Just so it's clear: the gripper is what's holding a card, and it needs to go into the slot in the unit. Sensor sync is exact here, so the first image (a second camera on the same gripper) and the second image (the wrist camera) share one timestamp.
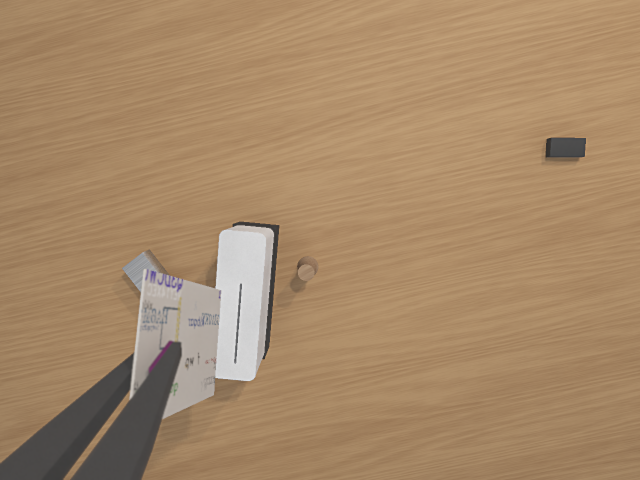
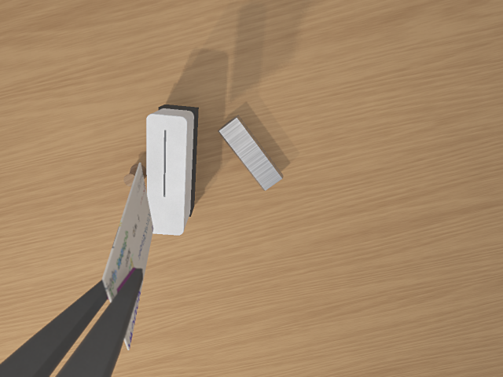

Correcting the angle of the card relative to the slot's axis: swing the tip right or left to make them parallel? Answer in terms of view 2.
right

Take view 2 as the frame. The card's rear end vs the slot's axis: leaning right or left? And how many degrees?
right, 4°

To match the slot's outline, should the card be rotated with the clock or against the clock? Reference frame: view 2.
with

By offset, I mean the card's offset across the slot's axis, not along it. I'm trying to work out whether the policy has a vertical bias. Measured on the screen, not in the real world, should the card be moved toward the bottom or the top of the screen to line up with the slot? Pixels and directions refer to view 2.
Top

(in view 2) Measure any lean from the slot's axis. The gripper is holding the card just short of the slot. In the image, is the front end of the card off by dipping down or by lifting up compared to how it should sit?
up

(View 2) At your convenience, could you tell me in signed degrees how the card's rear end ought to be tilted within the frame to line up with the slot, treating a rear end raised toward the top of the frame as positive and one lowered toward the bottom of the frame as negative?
+18°

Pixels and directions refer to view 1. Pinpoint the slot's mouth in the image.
[238, 323]

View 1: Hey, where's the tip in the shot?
[217, 341]

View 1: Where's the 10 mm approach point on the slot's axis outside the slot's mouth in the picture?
[234, 328]

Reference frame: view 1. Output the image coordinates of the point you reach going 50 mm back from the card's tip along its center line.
[179, 344]

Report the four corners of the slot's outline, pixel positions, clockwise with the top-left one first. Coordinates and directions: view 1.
[239, 284], [242, 284], [236, 362], [233, 362]

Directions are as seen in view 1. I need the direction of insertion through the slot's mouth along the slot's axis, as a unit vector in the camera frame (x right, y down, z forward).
[0.02, -0.11, 0.99]

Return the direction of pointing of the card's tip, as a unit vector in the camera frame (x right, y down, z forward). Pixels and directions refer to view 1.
[0.08, 0.20, 0.98]

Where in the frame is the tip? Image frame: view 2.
[147, 197]

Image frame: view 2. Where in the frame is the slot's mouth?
[164, 164]

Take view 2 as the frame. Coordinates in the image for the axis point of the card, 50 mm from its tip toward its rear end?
[132, 256]

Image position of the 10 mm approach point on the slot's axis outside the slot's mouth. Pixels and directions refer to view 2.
[161, 168]

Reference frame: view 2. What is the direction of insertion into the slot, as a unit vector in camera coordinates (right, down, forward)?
[-0.03, -0.33, 0.94]

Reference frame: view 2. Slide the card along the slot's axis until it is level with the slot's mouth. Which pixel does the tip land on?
[165, 173]

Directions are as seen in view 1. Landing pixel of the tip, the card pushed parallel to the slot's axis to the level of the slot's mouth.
[238, 312]

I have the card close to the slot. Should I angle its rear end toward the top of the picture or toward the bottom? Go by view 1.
Bottom
